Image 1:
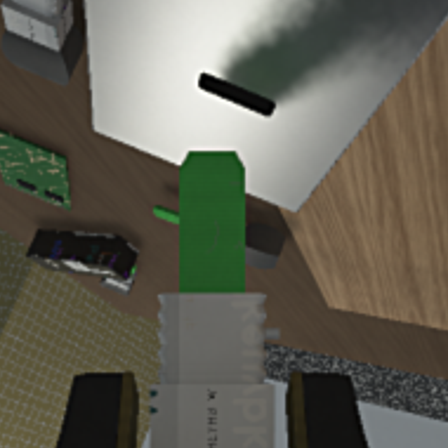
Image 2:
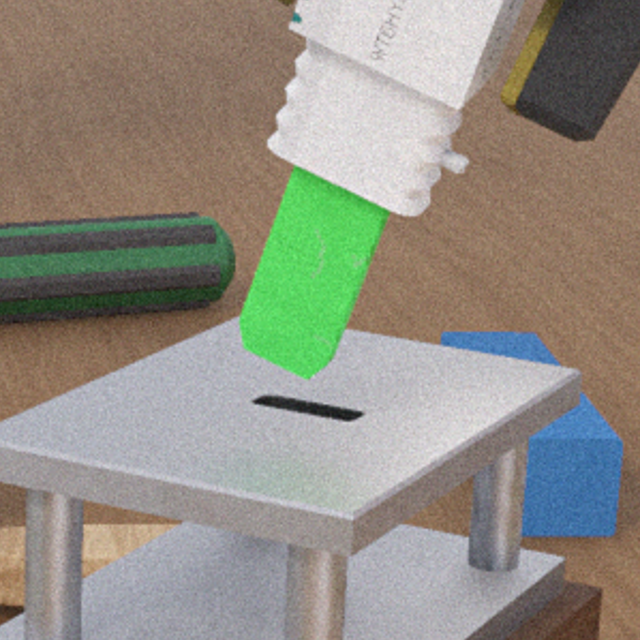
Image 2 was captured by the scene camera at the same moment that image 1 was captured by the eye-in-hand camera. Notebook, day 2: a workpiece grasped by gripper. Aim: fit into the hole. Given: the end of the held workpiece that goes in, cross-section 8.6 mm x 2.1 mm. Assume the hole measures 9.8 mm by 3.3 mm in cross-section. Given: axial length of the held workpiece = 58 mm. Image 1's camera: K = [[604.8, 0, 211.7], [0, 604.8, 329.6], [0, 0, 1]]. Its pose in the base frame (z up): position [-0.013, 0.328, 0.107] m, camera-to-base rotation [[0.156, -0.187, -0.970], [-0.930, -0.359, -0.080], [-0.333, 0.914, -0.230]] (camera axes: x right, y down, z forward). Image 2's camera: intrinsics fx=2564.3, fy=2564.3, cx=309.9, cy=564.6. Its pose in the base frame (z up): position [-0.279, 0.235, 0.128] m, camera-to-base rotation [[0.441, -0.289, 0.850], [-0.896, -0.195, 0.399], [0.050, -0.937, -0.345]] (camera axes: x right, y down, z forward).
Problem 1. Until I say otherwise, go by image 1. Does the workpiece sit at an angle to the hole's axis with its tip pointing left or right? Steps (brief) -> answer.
Tip at (212, 153)
30 mm back along its center line: (212, 378)
If it were straight, that would be at (130, 361)
The difference has a component of 84.5 px right
At about 7.92 px/mm, that's 84.5 / 7.92 = 10.7 mm
Its back end leans asin(10.7 / 30) = 21° that way, so its tip points left
=> Left

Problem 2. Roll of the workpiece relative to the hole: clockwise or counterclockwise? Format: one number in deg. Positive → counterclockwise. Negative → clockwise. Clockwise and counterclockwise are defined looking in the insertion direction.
+8

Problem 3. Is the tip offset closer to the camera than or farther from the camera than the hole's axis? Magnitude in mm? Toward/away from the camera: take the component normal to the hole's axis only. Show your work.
Image 1: tip at (212, 153), hole at (236, 95)
Image 2: tip at (278, 361), hole at (308, 407)
Let g be the gap along the axis, d the offset away from image 1's camera, and s the offset to the right in image 1
s ≈ -0.2 mm
In image 1 it looks 7.9 mm out along the axis: 0.83 g + 0.56 d = 7.9
In image 2 it looks 3.9 mm out along the axis: 0.96 g - 0.26 d - 0.13 s = 3.9
Solving: g = 5.6 mm, d = 5.8 mm
=> 5.8 mm farther

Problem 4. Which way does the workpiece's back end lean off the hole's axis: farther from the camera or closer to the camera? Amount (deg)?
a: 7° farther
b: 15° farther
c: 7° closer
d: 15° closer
a
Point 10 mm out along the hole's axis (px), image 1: (210, 162)
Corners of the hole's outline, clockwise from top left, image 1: (202, 72), (275, 103), (269, 117), (198, 87)
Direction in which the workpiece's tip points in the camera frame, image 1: [0.00, -1.00, 0.07]
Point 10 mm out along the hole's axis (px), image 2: (313, 298)
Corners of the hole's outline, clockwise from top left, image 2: (250, 402), (267, 394), (365, 412), (349, 421)
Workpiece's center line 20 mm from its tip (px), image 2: (351, 163)
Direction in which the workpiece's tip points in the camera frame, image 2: [-0.31, 0.77, 0.56]
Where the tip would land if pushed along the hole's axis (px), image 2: (275, 422)
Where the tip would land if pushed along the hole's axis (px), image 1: (225, 118)

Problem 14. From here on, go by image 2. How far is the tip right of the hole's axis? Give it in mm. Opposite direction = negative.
-2.8

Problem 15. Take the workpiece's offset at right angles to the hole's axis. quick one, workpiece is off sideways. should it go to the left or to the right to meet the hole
to the right
